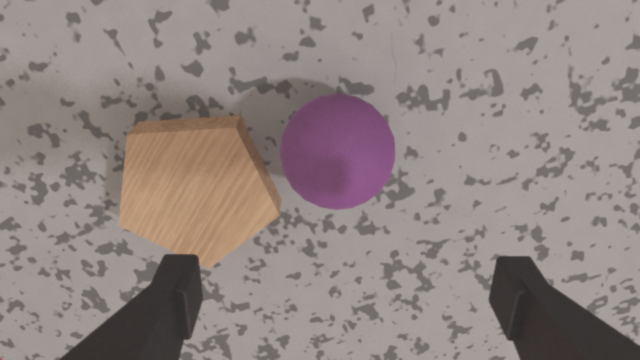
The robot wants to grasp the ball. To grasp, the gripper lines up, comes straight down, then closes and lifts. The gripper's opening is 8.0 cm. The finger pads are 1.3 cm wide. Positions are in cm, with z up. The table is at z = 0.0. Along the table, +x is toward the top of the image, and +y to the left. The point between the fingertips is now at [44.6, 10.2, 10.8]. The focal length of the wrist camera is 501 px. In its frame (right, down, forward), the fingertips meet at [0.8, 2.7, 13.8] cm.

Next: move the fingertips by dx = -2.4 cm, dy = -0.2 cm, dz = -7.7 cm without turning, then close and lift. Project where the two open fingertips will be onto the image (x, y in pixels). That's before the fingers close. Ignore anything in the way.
[248, 214] and [432, 215]

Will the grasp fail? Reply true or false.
true

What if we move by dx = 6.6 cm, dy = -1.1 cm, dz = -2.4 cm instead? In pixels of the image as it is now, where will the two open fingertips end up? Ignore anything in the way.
[235, 12] and [542, 16]

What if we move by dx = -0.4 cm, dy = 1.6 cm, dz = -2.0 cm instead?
[164, 248] and [418, 250]
